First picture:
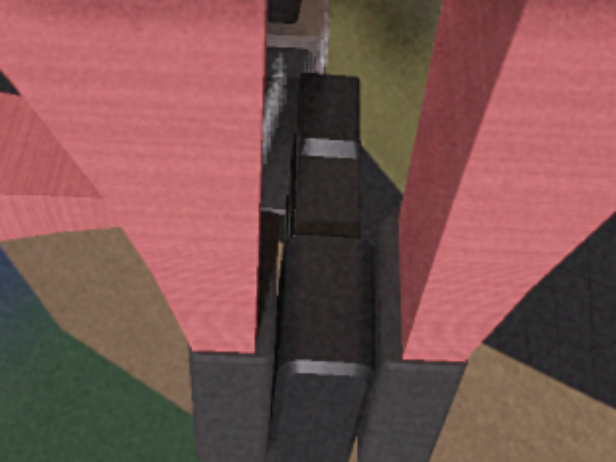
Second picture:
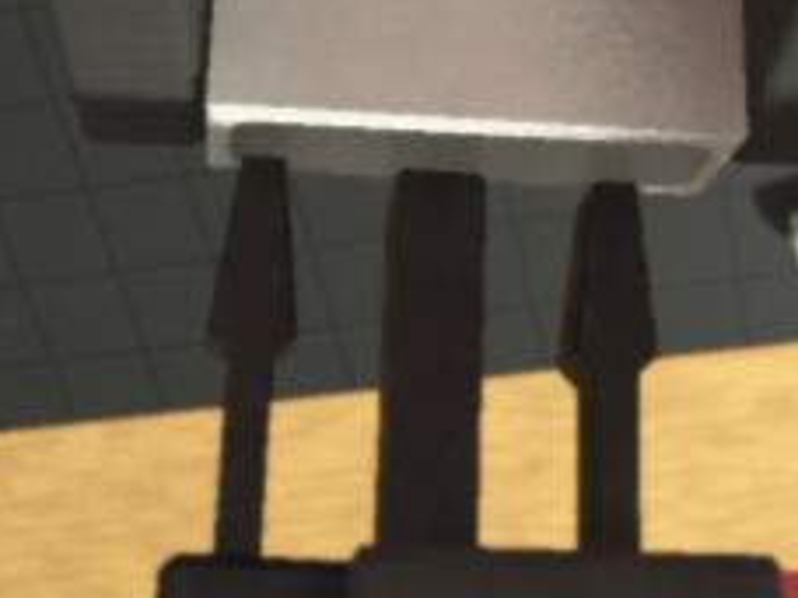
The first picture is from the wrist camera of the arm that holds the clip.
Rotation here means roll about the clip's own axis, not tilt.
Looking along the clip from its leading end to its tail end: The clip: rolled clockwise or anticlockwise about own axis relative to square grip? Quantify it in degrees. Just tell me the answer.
anticlockwise, 2°
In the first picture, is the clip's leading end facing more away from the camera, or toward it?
away
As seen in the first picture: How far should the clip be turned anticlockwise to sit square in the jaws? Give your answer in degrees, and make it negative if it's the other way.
+2
